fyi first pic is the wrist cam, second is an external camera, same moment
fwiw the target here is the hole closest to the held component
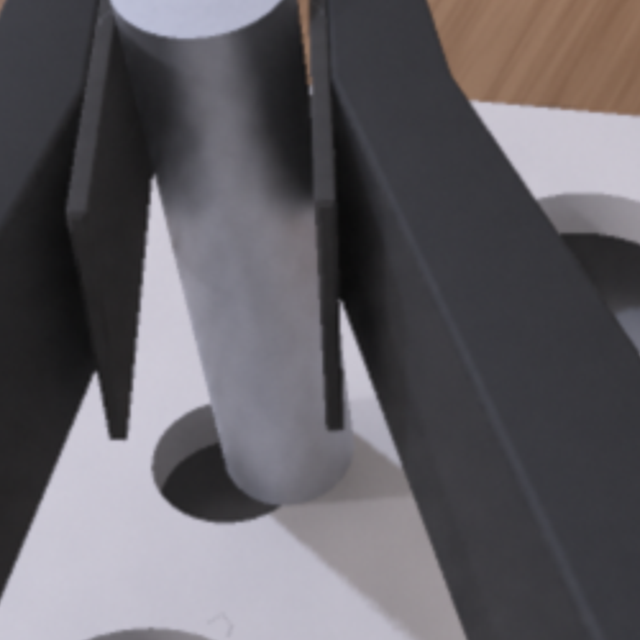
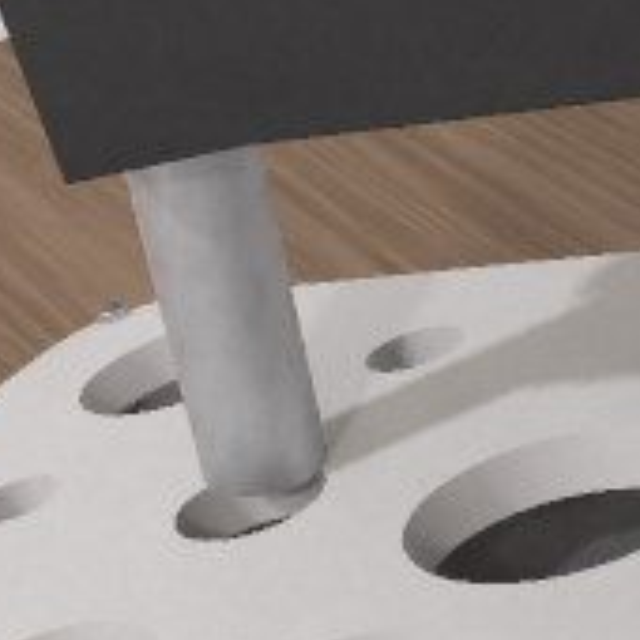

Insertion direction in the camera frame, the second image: [0.38, 0.88, 0.29]
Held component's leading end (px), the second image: [264, 463]
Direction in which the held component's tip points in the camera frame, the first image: [0.07, 0.66, 0.75]
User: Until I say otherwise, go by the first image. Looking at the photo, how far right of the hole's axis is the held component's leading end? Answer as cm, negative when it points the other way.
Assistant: 0.61
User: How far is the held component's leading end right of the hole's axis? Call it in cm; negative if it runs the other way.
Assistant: 0.61
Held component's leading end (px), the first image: [289, 447]
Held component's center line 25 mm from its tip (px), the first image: [261, 300]
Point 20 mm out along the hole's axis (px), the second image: [186, 331]
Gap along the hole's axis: 0.12 cm
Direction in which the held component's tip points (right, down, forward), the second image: [0.29, 0.86, 0.41]
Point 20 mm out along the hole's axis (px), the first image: [215, 322]
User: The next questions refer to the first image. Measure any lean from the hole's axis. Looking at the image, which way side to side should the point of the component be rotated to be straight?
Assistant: Left
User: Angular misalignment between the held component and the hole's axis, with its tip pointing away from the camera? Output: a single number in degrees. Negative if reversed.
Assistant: 8
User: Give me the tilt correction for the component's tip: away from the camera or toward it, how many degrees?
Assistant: Toward the camera, 8°
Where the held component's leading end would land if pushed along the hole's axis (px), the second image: [268, 473]
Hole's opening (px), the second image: [249, 500]
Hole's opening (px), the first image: [231, 459]
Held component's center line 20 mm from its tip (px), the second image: [225, 297]
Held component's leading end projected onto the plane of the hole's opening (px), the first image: [289, 455]
